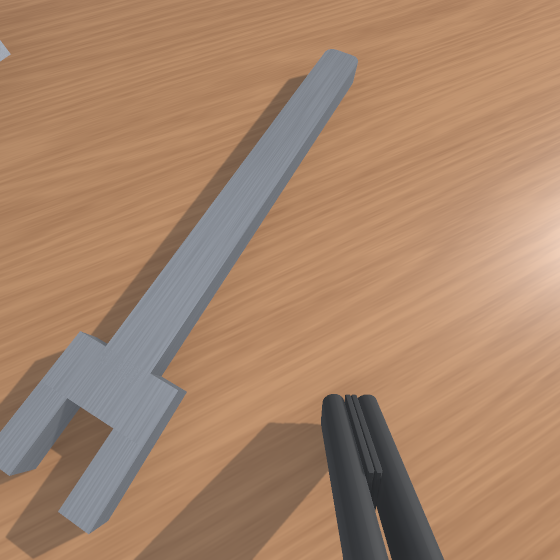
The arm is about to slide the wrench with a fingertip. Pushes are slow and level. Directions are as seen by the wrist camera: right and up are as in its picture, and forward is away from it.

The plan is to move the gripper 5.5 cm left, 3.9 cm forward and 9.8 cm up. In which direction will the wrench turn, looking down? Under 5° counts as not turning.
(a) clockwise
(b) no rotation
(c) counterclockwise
c

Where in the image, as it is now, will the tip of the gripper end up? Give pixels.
[190, 129]
